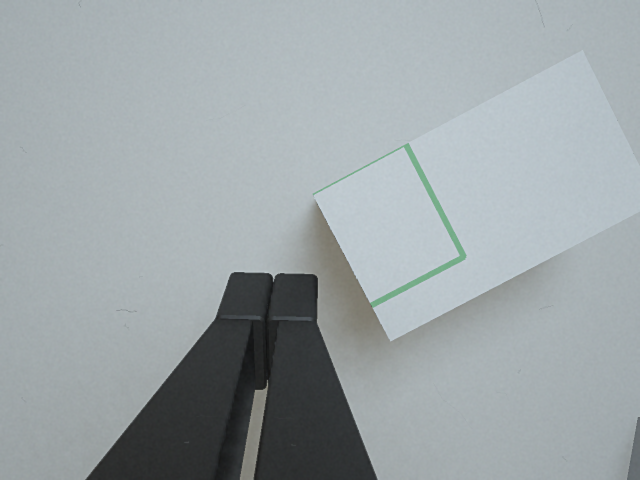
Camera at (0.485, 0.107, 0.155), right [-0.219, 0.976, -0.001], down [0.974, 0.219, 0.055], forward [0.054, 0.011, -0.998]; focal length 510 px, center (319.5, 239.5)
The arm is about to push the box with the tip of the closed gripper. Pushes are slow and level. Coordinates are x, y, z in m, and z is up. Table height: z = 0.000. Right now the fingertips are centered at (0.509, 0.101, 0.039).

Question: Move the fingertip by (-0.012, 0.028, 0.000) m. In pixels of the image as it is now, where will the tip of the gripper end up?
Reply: (404, 284)

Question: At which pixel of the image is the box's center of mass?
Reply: (456, 200)

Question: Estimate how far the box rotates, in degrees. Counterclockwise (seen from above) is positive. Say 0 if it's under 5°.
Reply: 13

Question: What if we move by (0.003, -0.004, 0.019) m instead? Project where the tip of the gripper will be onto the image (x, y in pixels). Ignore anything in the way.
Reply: (242, 334)

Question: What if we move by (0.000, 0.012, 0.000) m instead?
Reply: (324, 318)

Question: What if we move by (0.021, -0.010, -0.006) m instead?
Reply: (219, 375)
